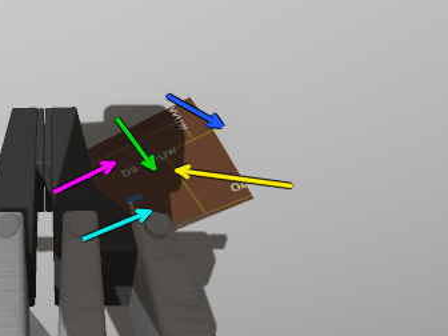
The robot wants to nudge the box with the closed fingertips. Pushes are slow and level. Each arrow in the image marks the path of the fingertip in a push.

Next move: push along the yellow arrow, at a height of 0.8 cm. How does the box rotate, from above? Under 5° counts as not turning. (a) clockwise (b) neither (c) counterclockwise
c
